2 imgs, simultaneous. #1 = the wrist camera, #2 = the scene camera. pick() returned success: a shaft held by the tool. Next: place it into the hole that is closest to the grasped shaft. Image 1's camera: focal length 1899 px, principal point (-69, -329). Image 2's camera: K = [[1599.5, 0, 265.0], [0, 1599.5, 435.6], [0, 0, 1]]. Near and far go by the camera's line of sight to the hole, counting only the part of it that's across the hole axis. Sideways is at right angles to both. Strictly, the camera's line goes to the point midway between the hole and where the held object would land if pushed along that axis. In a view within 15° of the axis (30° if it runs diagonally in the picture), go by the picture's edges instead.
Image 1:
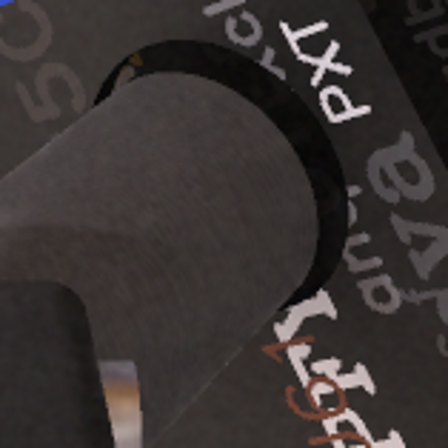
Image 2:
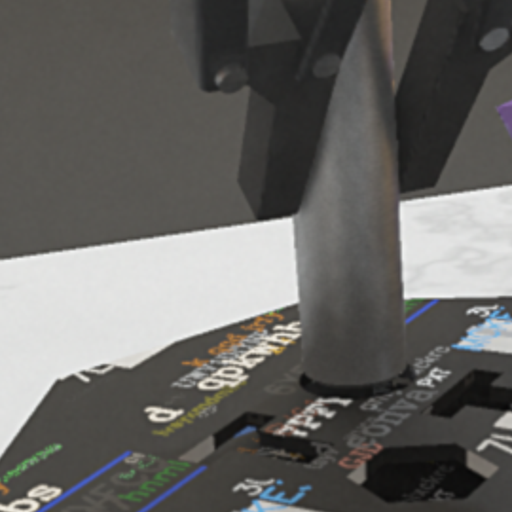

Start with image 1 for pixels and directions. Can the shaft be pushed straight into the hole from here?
Yes. It's lined up and straight, so slide it straight in.
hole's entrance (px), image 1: (213, 177)
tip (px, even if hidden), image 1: (206, 187)
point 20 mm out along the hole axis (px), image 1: (70, 306)
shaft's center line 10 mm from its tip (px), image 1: (138, 249)
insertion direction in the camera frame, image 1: [0.58, -0.21, 0.79]
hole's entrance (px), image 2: (357, 377)
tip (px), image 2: (355, 371)
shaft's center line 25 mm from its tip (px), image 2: (347, 238)
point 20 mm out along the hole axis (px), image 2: (351, 271)
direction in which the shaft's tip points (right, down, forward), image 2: [0.08, 0.91, 0.40]
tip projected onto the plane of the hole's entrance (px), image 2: (355, 377)
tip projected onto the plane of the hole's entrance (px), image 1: (213, 180)
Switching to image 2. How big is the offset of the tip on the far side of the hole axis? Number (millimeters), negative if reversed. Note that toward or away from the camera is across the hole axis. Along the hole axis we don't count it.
-0.1
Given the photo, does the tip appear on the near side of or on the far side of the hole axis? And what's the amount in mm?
0.1 mm to the near side
